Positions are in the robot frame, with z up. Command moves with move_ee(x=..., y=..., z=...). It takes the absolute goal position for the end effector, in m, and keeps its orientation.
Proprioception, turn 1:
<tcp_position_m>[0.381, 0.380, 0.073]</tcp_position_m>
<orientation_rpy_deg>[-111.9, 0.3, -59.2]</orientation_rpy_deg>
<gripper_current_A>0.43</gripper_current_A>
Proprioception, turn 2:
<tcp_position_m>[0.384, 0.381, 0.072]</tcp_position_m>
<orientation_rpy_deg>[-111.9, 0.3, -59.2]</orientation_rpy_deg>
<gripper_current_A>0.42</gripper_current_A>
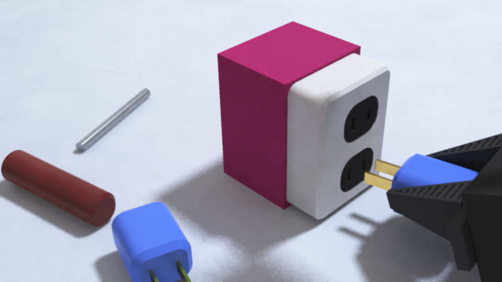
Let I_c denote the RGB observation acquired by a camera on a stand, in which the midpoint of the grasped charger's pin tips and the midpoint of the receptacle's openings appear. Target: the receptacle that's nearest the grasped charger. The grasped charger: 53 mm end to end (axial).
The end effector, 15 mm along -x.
move_ee(x=0.369, y=0.381, z=0.072)
